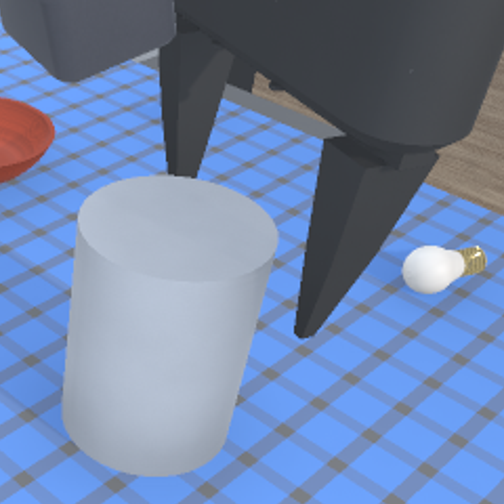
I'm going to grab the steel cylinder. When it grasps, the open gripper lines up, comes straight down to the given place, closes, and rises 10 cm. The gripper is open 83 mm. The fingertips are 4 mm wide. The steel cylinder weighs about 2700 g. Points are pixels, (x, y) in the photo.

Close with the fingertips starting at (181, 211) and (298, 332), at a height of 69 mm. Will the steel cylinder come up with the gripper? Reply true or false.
false
